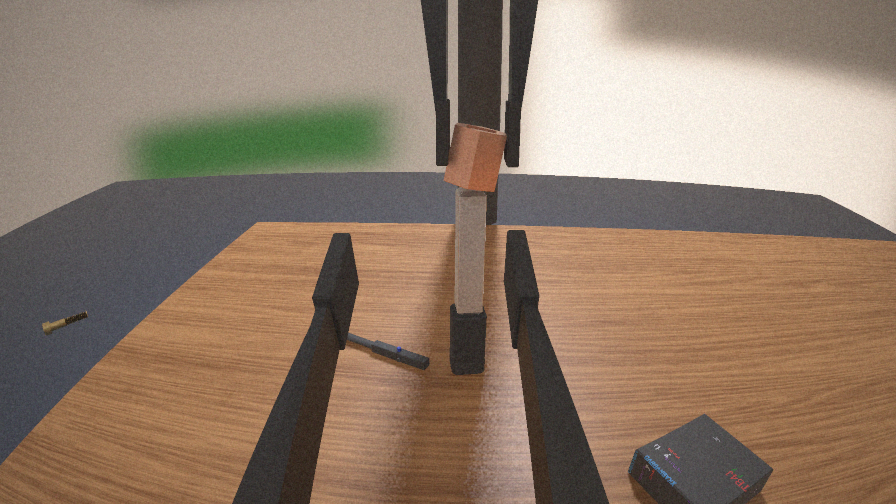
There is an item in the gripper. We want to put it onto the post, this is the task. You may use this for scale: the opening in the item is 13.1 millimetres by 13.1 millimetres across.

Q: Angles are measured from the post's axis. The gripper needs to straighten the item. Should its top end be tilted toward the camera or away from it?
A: toward
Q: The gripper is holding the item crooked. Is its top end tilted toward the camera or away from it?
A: away
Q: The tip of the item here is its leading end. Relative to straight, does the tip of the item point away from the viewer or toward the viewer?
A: toward
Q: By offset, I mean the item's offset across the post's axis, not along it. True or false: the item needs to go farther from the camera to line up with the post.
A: True
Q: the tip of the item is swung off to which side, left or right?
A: left
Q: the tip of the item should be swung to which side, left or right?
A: right
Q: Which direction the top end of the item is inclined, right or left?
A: It is inclined to the right.
